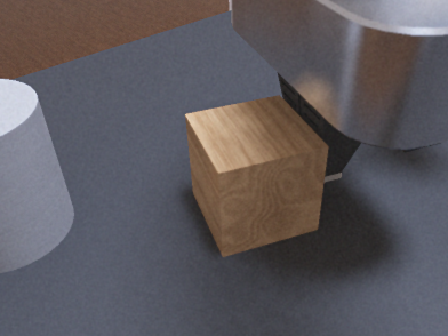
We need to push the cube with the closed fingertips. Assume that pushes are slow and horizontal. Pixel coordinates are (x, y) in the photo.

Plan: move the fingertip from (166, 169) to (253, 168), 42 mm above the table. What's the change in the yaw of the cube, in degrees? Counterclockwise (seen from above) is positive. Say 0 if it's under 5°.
25
